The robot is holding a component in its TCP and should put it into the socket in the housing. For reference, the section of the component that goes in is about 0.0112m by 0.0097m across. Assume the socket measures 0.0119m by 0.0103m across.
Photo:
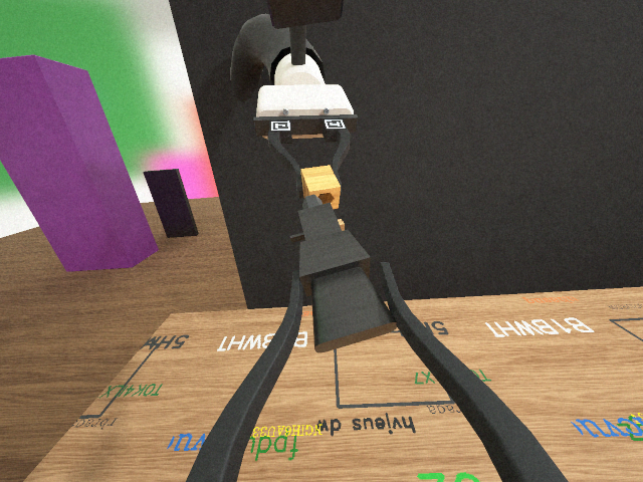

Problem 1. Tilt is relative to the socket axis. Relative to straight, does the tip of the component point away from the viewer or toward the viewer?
away

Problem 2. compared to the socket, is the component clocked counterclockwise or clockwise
counterclockwise

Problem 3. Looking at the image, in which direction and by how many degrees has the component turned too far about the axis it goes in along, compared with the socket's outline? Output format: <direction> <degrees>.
counterclockwise 9

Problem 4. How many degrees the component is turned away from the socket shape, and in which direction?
9° counterclockwise

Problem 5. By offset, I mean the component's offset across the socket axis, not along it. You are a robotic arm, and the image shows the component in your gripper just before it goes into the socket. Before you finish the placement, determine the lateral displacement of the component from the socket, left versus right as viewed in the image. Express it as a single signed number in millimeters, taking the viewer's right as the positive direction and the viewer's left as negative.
-7.4 mm

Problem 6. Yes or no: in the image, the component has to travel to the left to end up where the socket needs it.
No

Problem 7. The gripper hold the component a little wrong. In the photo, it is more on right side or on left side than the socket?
Left side

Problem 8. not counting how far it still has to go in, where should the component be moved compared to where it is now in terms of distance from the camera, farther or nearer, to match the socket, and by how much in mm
farther, 6.5 mm

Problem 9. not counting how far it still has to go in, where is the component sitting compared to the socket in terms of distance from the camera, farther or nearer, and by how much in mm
nearer, 6.5 mm
